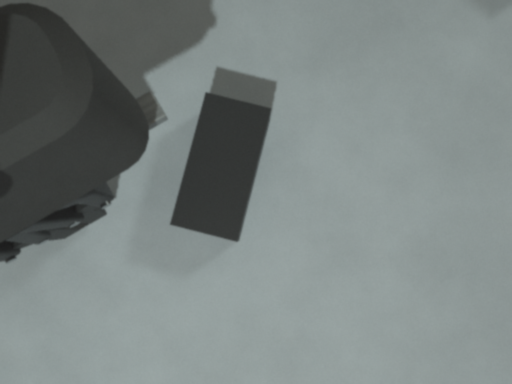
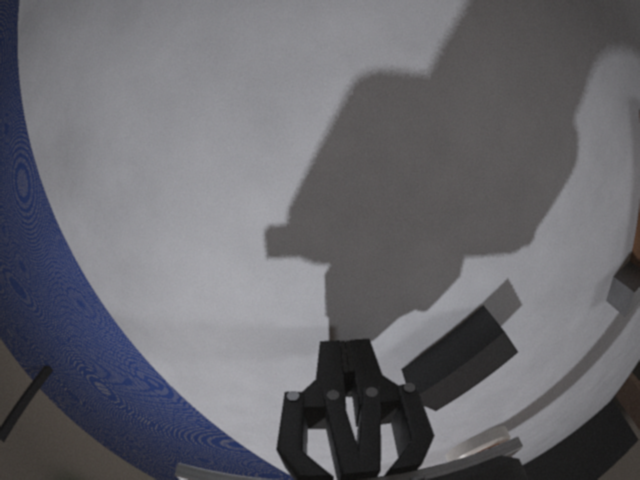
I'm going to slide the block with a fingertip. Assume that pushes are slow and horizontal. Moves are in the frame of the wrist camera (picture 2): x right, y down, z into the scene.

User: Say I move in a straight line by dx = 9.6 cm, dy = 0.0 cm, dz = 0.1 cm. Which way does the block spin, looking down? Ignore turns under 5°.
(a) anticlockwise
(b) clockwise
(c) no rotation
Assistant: b

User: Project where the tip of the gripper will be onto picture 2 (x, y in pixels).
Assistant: (499, 335)

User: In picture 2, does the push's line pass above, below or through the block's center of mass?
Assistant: Above it
